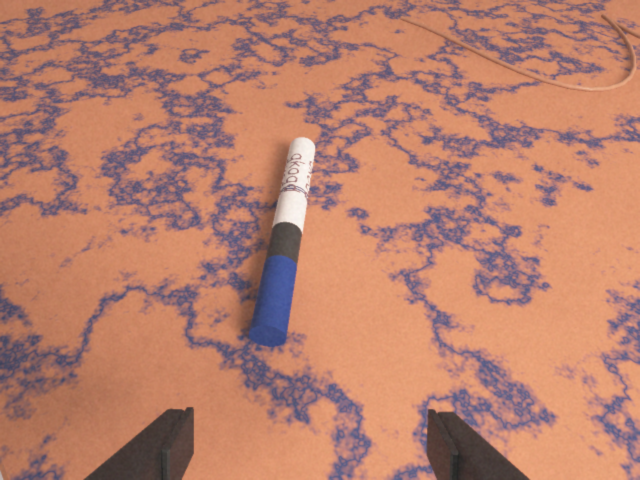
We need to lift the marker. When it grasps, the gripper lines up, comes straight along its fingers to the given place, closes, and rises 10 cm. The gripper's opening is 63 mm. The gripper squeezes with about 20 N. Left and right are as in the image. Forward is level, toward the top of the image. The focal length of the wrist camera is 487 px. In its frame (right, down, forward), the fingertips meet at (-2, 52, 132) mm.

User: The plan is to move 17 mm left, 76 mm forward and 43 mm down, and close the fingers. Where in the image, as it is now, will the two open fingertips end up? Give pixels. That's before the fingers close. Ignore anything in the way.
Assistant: (202, 300) and (345, 301)

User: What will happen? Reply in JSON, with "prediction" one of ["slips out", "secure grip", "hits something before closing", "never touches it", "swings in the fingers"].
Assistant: {"prediction": "secure grip"}
